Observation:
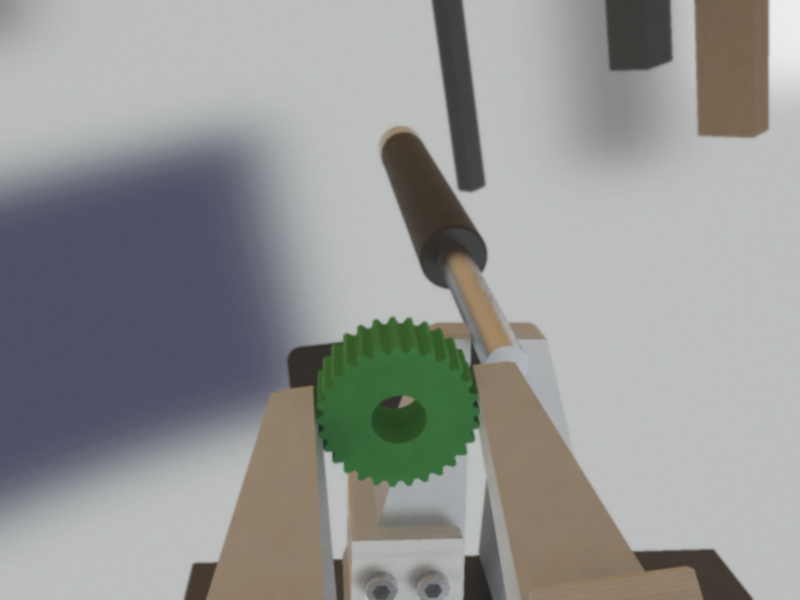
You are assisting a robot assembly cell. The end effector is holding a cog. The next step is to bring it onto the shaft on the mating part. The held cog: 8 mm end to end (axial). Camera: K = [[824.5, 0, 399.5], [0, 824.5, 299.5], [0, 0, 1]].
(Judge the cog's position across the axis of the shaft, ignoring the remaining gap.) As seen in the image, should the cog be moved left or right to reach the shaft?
Right

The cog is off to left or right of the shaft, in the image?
Left

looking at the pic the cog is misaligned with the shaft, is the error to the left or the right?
to the left

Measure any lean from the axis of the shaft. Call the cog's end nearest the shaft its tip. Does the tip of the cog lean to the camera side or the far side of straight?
It leans to the camera side, by 2°.

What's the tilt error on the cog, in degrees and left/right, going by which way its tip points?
2° right

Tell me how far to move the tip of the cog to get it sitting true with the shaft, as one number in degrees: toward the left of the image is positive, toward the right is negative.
2°

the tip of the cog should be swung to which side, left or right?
left
